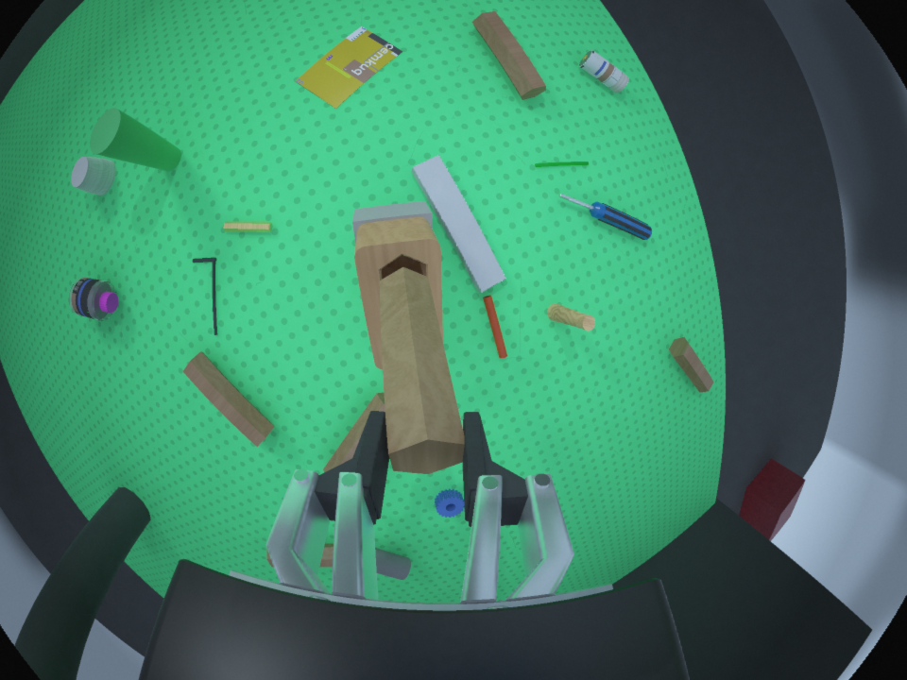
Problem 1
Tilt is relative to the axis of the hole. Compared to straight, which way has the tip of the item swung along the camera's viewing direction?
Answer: Toward the camera
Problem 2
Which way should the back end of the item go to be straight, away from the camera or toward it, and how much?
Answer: Toward the camera, 5.7 degrees.
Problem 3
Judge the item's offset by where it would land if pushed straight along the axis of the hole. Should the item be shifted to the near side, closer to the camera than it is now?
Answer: No
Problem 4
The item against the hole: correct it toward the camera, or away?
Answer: away
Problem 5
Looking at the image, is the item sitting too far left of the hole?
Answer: Yes
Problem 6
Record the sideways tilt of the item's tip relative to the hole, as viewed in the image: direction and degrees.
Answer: Right, 2.4°
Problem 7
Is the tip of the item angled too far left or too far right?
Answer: Too far right
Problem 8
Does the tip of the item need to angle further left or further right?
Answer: Further left
